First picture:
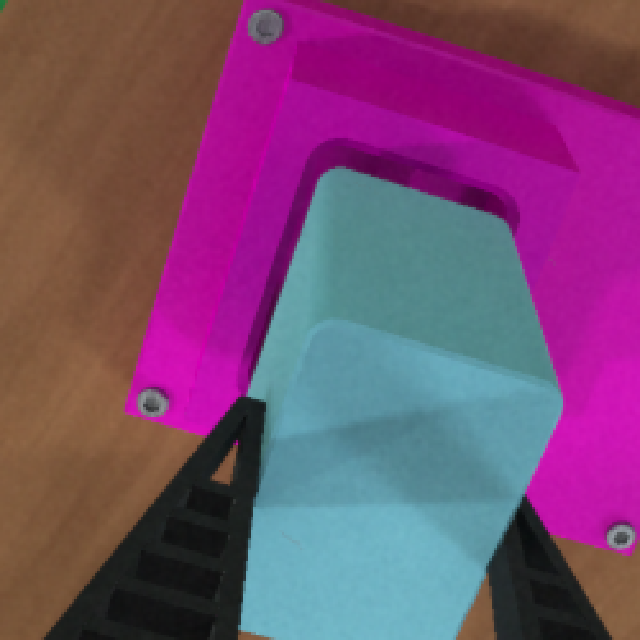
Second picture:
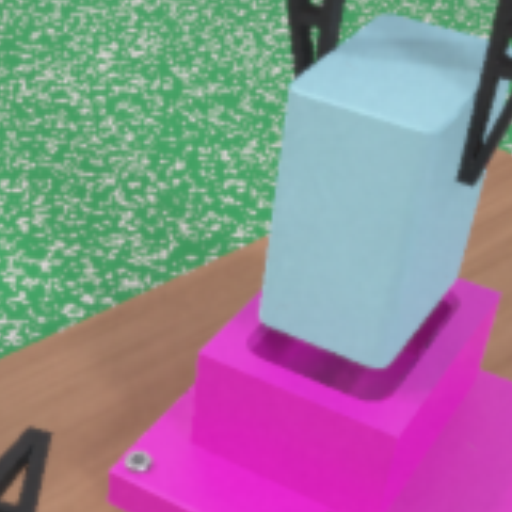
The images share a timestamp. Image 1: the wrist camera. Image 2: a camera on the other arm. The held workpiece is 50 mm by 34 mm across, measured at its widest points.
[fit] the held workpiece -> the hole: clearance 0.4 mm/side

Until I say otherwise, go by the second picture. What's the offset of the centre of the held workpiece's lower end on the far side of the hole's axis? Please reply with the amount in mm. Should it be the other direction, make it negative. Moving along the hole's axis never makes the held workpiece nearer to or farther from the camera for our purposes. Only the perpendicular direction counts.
0

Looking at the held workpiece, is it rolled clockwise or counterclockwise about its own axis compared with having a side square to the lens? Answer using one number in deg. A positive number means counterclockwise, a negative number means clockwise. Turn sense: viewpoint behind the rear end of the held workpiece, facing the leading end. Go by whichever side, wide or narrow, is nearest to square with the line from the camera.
-18

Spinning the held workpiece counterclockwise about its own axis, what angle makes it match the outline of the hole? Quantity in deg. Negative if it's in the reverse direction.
0

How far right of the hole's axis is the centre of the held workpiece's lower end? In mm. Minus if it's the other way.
0

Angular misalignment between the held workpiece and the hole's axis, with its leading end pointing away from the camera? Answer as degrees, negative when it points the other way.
0
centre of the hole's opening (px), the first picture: [374, 301]
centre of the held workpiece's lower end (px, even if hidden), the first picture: [374, 320]
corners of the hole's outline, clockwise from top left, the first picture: [324, 142], [515, 203], [418, 445], [241, 393]
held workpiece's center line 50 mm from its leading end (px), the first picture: [379, 471]
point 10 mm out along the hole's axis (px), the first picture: [374, 325]
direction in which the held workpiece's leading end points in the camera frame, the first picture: [0.03, -0.42, 0.90]
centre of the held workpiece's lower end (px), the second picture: [360, 296]
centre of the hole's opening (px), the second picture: [355, 321]
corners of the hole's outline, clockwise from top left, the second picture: [337, 254], [457, 297], [377, 401], [247, 347]
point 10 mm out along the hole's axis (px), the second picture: [362, 289]
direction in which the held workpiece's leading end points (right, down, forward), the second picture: [-0.03, 0.76, 0.65]
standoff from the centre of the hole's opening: 8 mm
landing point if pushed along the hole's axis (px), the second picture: [355, 321]
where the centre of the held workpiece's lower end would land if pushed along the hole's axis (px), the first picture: [374, 302]
